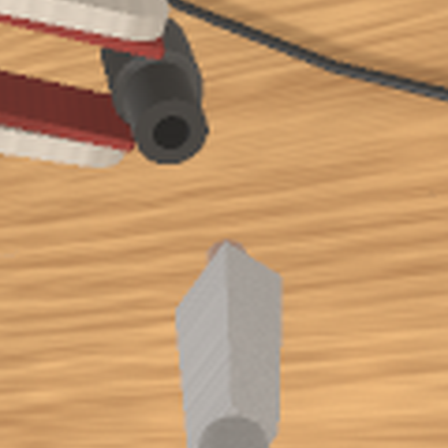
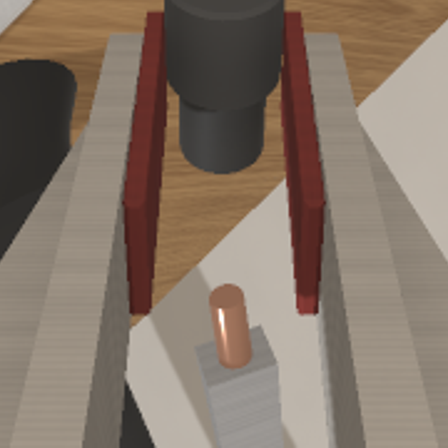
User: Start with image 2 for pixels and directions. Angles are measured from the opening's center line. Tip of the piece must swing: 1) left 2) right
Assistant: 2

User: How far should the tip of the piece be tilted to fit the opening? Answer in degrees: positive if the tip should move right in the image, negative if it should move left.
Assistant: +9°

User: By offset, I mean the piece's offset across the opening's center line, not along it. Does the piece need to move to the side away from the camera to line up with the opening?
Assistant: No

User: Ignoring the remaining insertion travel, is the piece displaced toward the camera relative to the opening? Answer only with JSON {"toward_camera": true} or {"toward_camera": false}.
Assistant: {"toward_camera": false}

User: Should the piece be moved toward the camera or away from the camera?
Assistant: toward the camera

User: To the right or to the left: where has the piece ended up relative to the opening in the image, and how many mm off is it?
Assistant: To the right, 1.1 mm

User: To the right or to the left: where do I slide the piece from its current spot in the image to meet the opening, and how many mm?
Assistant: To the left, 1.1 mm

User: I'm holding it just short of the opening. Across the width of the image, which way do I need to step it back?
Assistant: To the left.

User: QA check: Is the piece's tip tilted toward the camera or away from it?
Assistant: The tip is tilted 14° away from the camera.

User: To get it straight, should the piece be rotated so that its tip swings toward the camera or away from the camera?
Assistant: Toward the camera
